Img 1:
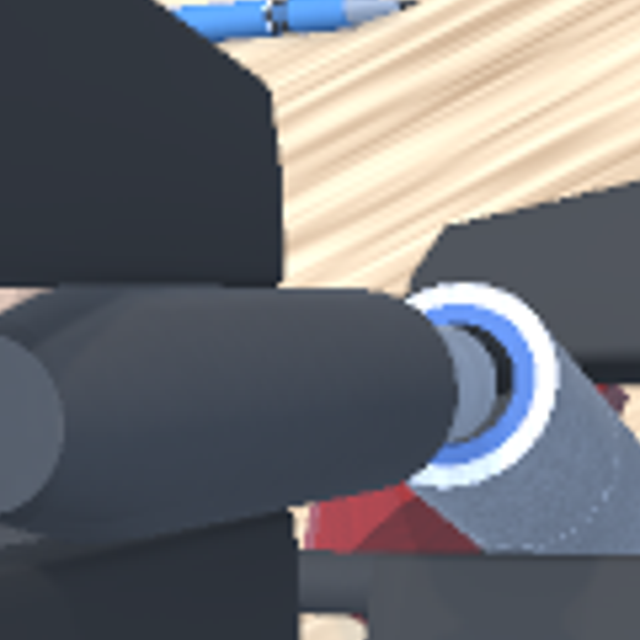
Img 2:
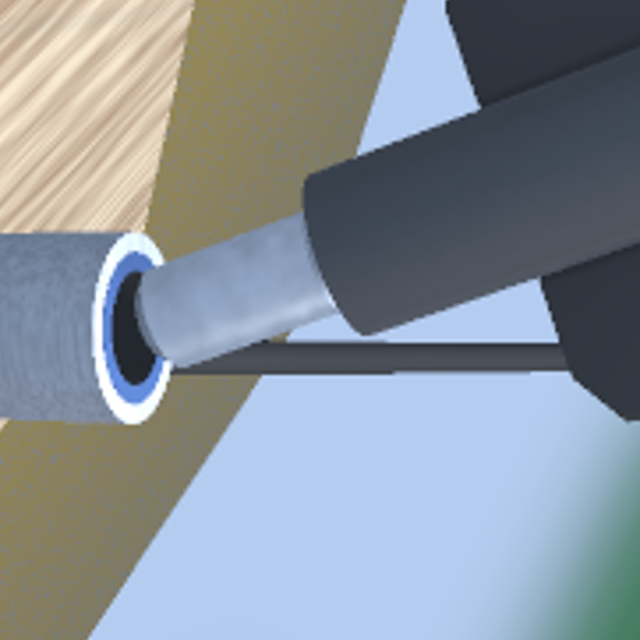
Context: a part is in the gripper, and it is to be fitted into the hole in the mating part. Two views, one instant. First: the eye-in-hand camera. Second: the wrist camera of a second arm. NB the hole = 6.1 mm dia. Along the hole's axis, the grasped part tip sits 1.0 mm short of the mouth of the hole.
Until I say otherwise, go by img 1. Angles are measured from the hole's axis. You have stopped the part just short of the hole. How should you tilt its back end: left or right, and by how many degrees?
Right, 2.0°

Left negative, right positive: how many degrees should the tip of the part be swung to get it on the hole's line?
-2.0°

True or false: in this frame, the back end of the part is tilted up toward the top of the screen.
False

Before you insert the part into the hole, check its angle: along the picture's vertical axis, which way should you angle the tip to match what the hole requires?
Down
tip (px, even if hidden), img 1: [446, 383]
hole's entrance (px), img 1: [453, 384]
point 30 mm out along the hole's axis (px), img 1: [208, 139]
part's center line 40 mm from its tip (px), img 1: [28, 419]
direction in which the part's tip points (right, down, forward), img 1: [0.15, -0.05, 0.99]
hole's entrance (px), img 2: [135, 328]
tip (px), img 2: [153, 323]
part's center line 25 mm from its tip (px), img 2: [601, 160]
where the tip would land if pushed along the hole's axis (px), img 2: [135, 322]
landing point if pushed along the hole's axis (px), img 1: [452, 389]
